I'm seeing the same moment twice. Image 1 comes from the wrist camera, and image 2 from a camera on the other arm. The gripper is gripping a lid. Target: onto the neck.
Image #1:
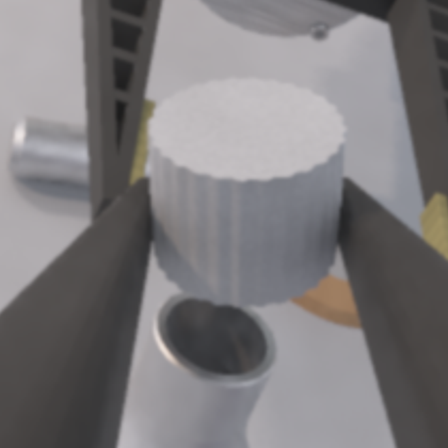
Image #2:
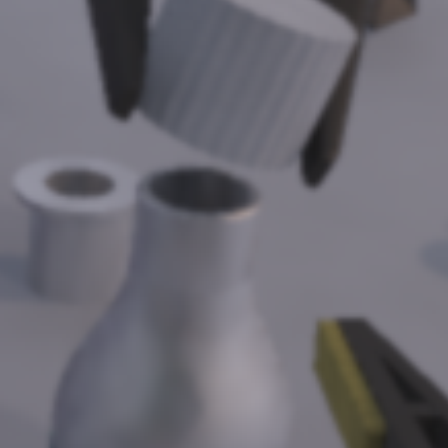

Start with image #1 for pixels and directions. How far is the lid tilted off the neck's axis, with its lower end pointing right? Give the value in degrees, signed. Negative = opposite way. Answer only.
17.0
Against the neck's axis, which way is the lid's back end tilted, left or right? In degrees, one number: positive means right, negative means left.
-17.0
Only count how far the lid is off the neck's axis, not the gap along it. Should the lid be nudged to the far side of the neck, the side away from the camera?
No
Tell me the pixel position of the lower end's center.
(244, 246)
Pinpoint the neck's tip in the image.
(216, 334)
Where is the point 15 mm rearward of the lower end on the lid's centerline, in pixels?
(246, 143)
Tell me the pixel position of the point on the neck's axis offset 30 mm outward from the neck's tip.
(298, 143)
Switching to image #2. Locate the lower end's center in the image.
(211, 122)
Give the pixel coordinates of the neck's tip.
(200, 190)
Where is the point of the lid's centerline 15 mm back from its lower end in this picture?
(261, 14)
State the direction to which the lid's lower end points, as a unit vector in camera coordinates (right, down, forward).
[-0.36, 0.80, 0.47]
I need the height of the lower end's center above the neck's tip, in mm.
11.2 mm
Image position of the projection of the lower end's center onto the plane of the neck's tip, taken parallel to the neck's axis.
(202, 204)
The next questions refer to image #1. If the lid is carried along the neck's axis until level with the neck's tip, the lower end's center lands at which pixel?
(217, 310)
